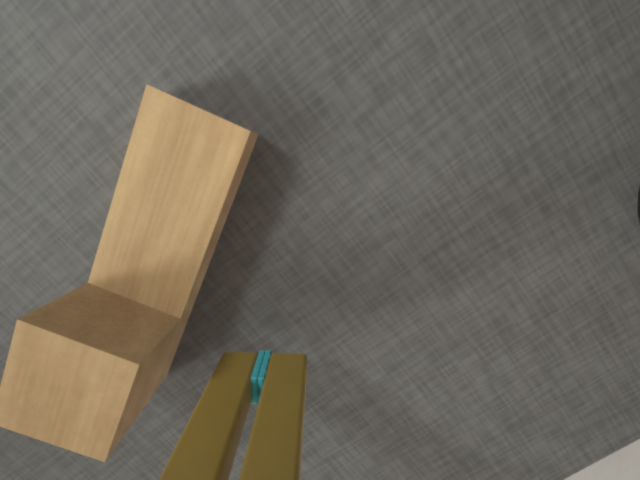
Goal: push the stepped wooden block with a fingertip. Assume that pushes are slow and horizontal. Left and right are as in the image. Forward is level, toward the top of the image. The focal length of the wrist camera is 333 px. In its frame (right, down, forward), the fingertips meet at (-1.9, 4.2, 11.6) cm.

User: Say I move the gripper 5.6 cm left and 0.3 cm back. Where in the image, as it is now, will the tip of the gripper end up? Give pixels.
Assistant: (107, 368)

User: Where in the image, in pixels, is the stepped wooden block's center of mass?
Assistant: (134, 296)

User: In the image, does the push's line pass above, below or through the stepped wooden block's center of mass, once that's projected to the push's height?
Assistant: Below it

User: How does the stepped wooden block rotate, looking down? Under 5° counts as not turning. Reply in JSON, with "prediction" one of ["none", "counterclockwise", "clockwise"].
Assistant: {"prediction": "clockwise"}

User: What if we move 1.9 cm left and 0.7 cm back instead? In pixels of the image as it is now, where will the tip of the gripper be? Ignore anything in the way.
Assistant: (212, 379)
